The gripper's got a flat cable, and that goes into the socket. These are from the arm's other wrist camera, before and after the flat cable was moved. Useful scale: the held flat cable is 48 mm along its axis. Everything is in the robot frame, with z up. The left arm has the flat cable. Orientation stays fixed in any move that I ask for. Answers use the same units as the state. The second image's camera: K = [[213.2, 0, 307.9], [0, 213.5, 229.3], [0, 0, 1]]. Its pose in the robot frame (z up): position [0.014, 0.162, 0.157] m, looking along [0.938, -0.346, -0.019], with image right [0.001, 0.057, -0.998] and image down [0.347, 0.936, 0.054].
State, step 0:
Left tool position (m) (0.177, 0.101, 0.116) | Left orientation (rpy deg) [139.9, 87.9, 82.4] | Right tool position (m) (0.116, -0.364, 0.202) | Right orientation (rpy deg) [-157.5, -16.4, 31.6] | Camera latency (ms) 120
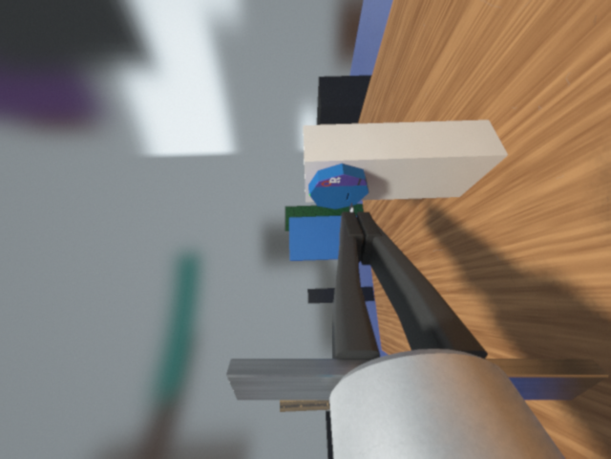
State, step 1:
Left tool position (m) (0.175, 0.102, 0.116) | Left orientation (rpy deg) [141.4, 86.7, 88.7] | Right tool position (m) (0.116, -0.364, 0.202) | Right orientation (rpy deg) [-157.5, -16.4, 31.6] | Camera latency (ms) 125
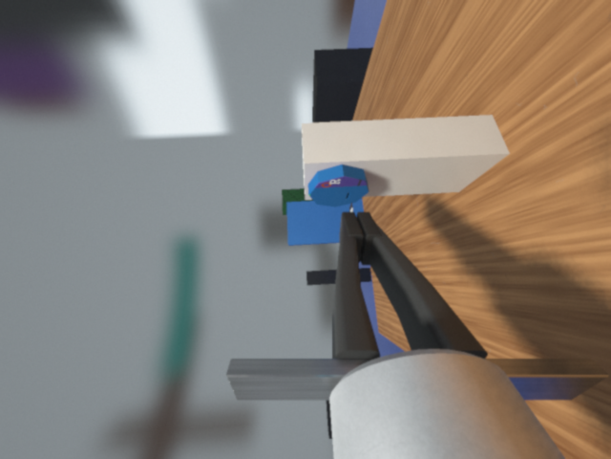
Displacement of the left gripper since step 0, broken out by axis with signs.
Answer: (-0.002, 0.001, 0.000)

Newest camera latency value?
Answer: 125 ms
